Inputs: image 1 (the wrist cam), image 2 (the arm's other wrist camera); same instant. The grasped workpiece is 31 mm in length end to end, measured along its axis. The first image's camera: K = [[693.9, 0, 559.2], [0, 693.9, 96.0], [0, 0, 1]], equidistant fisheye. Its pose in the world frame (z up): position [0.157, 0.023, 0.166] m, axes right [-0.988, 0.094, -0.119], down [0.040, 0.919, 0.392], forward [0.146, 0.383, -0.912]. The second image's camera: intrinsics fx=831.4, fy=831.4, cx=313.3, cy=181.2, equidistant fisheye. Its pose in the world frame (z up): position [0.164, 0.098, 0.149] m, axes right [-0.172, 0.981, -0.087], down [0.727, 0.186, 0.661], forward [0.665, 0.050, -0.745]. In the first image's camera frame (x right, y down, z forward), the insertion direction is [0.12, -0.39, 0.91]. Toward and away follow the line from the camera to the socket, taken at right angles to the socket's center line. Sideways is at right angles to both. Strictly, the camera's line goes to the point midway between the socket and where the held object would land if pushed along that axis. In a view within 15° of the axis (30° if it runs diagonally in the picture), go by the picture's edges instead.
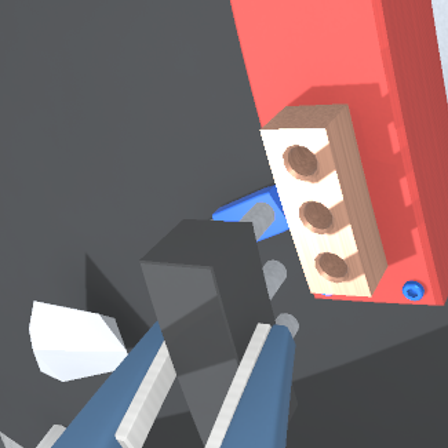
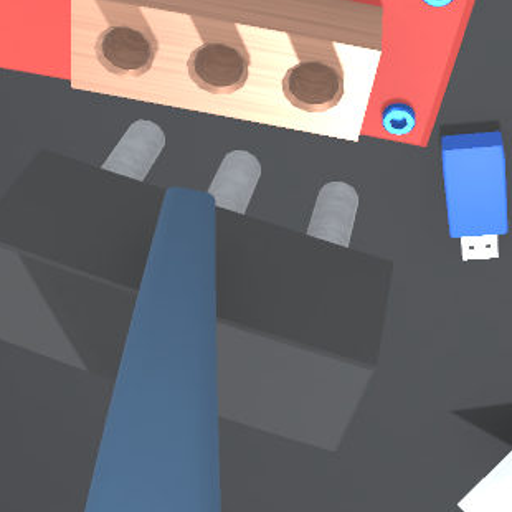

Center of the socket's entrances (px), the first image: [316, 217]
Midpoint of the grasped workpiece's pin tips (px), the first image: [275, 270]
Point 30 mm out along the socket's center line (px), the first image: [244, 315]
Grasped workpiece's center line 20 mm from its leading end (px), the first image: [232, 329]
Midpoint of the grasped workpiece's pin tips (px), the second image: [241, 167]
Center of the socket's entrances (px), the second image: [217, 69]
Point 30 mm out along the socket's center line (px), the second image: [163, 242]
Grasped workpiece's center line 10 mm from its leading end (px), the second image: [218, 216]
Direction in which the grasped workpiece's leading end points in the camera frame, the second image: [0.18, -0.55, 0.82]
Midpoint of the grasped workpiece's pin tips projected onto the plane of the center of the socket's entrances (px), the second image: [254, 113]
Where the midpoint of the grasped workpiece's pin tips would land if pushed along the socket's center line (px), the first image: [298, 239]
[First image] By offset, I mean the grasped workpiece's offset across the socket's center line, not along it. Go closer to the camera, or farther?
Closer.
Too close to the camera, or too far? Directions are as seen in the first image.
Too far.
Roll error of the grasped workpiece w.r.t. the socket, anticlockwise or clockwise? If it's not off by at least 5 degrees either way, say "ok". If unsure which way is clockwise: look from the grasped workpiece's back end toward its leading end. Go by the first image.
ok
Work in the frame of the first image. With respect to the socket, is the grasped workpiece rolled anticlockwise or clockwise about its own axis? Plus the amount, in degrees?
3.5 degrees clockwise
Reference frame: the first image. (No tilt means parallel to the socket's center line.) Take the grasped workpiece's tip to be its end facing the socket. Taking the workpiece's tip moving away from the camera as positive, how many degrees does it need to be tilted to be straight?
-9.1°
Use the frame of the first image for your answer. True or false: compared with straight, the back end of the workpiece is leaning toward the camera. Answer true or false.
true
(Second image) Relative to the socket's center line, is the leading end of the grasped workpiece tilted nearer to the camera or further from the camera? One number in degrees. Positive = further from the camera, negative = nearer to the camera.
5.8
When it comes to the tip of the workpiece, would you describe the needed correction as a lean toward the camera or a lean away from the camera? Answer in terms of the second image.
Toward
